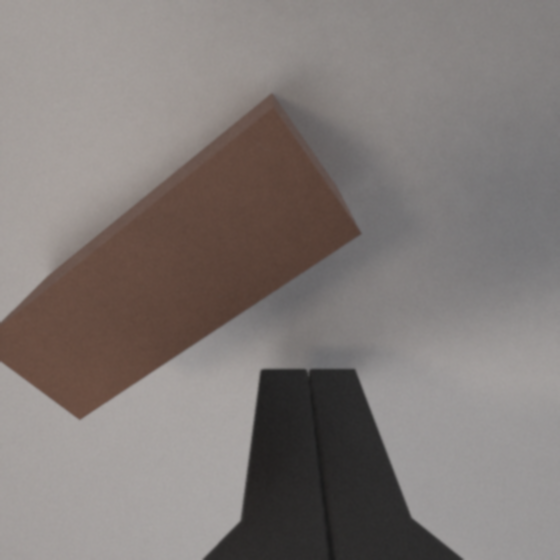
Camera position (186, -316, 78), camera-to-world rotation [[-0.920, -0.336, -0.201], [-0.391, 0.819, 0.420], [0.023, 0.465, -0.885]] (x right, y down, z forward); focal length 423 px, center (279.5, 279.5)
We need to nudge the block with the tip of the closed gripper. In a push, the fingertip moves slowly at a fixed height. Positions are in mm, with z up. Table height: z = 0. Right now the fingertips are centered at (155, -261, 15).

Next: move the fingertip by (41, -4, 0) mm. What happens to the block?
It slides, and turns clockwise by about 35° (seen from above).

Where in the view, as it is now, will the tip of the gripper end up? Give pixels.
(106, 330)

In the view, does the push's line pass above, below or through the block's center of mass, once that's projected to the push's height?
Below it

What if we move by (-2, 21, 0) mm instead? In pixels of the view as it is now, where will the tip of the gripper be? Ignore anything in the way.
(275, 474)

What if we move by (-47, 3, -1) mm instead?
(487, 469)
